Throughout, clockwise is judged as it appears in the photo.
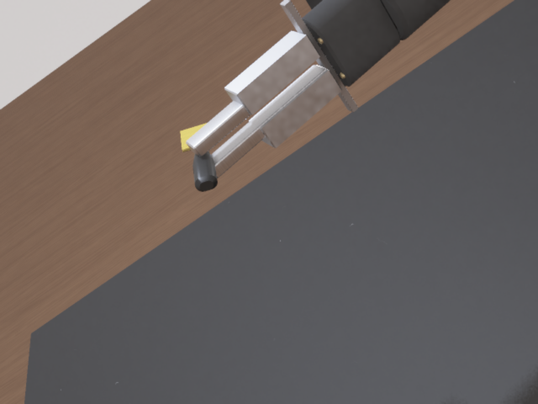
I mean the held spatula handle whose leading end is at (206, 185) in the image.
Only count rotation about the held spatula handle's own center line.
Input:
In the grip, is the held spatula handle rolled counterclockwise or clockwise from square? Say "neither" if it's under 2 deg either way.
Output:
clockwise

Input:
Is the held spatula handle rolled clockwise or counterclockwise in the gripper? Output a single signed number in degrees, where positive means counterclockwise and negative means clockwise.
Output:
-17.1
